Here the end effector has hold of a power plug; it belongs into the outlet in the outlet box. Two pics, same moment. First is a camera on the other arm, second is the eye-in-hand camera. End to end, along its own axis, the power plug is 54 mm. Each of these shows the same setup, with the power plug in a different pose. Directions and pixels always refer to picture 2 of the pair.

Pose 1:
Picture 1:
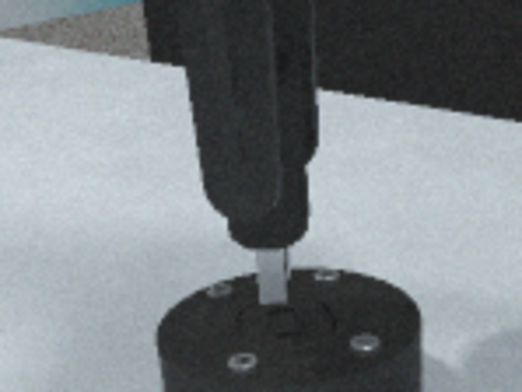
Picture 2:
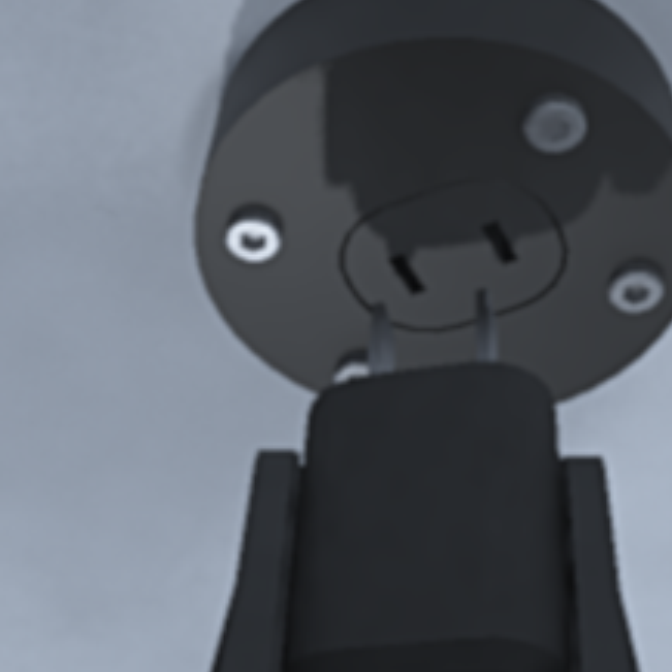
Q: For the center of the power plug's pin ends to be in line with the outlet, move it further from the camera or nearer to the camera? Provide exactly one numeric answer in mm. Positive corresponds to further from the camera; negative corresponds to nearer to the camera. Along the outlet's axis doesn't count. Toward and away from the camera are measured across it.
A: -2.5
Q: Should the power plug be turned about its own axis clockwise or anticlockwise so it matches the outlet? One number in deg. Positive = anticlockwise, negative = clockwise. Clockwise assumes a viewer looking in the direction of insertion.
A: 14
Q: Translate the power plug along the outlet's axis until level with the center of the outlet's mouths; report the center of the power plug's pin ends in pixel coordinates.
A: (435, 274)
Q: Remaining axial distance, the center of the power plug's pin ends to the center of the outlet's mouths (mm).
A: 6.9 mm

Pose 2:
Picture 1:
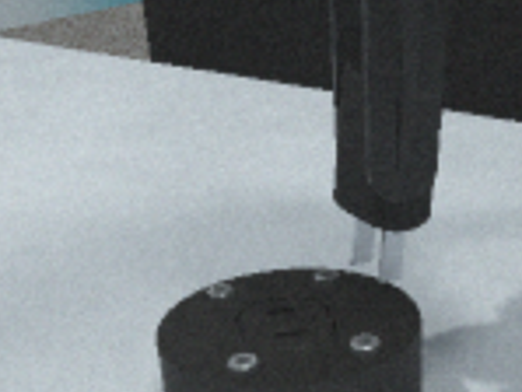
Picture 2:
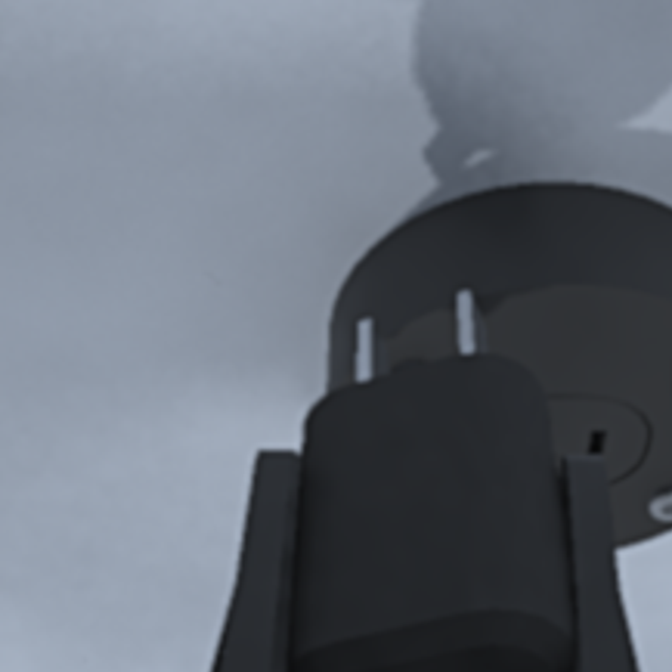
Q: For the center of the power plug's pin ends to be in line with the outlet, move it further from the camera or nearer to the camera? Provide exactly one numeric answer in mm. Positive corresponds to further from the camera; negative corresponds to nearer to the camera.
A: 28.4
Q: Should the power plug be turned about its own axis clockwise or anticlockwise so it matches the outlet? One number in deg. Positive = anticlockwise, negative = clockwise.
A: -20
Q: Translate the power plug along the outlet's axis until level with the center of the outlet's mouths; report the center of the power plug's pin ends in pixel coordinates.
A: (422, 316)
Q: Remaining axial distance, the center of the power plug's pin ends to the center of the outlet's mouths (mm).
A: 1.2 mm
